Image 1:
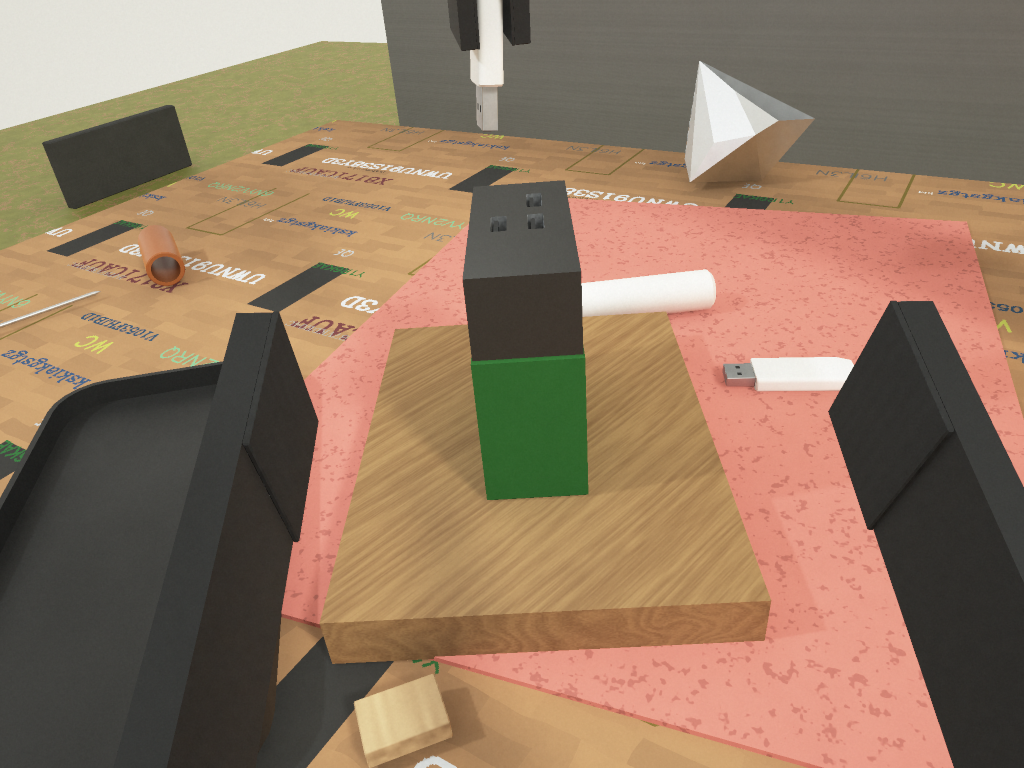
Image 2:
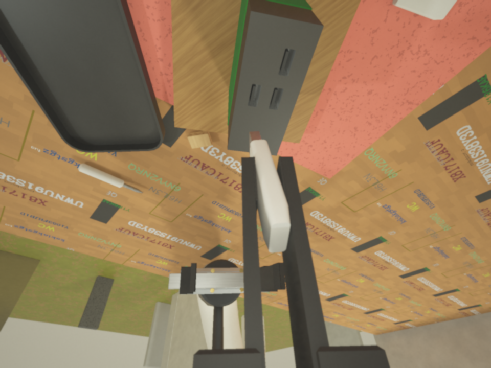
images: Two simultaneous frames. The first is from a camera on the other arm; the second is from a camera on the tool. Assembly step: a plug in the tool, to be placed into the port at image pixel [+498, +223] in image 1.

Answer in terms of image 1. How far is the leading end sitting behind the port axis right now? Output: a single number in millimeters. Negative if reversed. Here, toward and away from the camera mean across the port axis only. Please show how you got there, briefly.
Image 1: leading end at [487, 128], port at [498, 223]
Image 2: leading end at [254, 142], port at [254, 95]
Let g be the gap along the axis, d the offset away from image 1's camera, and s the offset to the right in image 1
s ≈ -0.8 mm
In image 1 it looks 27.1 mm out along the axis: 0.93 g + 0.36 d = 27.1
In image 2 it looks 20.4 mm out along the axis: 0.47 g - 0.85 d + 0.23 s = 20.4
Solving: g = 31.7 mm, d = -6.7 mm
Answer: -6.7

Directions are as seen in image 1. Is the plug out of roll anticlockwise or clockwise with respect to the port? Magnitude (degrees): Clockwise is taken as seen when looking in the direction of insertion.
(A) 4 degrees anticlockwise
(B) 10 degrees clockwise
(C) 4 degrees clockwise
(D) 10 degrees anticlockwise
D

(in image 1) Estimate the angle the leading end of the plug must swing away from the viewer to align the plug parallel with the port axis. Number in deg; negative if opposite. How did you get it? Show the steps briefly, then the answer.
Leading end at [487, 128]
30 mm back along its center line: [485, 12]
If it were straight, that would be at [477, 13]
The difference has a component of 1.6 px away from the viewer
At about 0.52 px/mm, that's 1.6 / 0.52 = 3.1 mm
Its rear end leans asin(3.1 / 30) = 6° that way, so its leading end points toward the viewer
Answer: 6

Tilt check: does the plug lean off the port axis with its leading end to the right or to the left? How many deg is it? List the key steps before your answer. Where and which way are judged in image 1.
Leading end at [487, 128]
30 mm back along its center line: [485, 12]
If it were straight, that would be at [477, 13]
The difference has a component of 8.5 px to the right
At about 3.73 px/mm, that's 8.5 / 3.73 = 2.3 mm
Its rear end leans asin(2.3 / 30) = 4° that way, so its leading end points to the left
Answer: 4 degrees left

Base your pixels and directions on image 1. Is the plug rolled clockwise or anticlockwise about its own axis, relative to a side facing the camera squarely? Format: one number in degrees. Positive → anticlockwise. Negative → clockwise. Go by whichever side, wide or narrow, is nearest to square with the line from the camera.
8
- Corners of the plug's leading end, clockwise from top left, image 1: [476, 125], [491, 124], [498, 131], [482, 131]
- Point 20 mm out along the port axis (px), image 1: [493, 161]
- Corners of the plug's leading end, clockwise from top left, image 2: [249, 131], [259, 130], [258, 152], [249, 153]
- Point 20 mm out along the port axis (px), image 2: [256, 116]
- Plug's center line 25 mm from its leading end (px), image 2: [263, 177]
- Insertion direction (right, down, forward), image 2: [-0.02, -0.73, 0.68]
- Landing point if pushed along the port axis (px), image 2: [251, 106]
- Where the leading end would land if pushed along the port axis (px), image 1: [496, 231]

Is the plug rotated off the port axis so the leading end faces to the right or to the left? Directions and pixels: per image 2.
Left

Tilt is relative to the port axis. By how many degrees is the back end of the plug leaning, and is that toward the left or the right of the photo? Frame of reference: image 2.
6°, toward the right.
